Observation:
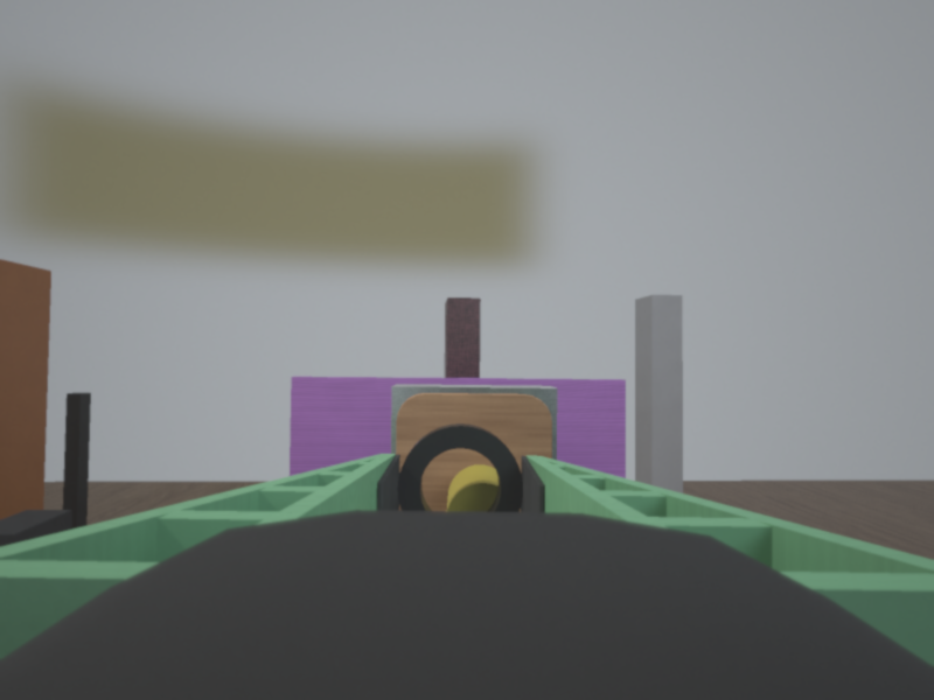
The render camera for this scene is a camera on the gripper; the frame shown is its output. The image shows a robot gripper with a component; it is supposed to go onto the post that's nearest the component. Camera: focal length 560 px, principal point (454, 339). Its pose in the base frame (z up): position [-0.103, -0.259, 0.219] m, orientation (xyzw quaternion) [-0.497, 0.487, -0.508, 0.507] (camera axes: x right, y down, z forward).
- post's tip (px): (483, 520)
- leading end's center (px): (460, 483)
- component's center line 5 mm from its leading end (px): (460, 487)
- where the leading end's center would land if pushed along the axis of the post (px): (460, 482)
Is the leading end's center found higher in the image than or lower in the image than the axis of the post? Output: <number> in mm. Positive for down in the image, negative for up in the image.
-10.8
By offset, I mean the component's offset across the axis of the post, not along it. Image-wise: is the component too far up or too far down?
Too far up
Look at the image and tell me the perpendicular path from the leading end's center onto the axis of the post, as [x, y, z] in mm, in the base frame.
[0.0, -6.7, -10.7]
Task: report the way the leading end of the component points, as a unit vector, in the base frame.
[1.00, 0.02, -0.03]
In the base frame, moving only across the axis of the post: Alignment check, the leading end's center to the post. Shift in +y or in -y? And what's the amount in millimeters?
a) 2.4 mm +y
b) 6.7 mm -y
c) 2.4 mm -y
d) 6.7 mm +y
b
